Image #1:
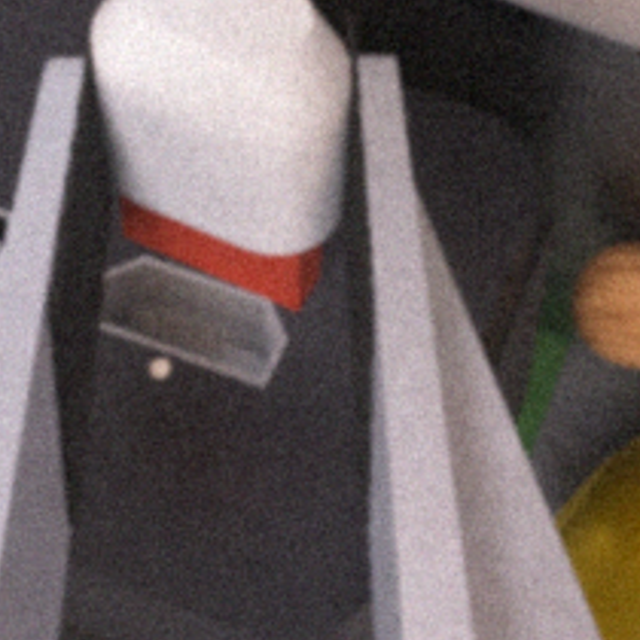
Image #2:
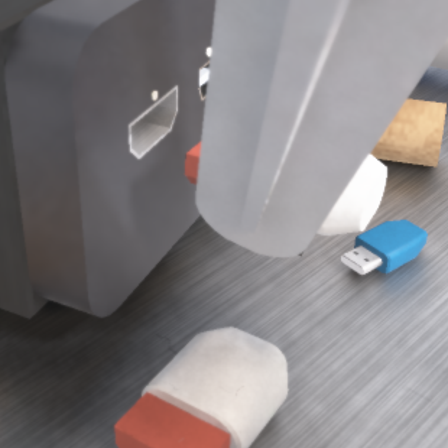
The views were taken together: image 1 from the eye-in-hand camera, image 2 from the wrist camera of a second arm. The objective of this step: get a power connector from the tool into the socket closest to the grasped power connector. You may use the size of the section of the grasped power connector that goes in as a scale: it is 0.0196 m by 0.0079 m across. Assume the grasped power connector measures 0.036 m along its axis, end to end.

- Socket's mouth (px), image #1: [188, 315]
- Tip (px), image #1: [228, 245]
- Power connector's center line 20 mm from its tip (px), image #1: [223, 119]
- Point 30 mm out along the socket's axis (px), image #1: [171, 145]
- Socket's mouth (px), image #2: [154, 124]
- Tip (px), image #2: [205, 152]
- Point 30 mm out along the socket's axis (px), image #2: [282, 155]
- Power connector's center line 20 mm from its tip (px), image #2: [296, 177]
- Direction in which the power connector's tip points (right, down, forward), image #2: [-0.89, -0.25, 0.38]
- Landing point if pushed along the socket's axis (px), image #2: [143, 137]
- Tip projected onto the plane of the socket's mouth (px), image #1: [233, 323]
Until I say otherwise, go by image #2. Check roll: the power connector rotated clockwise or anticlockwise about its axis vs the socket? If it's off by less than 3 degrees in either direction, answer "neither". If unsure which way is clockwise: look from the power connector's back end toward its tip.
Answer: Clockwise
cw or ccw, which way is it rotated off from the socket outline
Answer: cw
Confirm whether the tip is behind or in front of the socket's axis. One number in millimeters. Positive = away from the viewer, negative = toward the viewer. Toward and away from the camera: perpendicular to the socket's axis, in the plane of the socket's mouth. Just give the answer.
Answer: -3.7
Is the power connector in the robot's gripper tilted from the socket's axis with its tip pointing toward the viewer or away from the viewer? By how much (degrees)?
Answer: 1 degree toward
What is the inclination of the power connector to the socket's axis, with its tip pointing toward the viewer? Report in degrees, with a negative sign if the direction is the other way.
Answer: +1
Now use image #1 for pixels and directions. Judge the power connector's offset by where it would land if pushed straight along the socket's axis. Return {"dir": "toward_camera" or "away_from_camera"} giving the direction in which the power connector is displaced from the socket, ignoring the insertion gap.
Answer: {"dir": "toward_camera"}
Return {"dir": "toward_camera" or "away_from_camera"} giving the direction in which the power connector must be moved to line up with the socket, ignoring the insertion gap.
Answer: {"dir": "away_from_camera"}
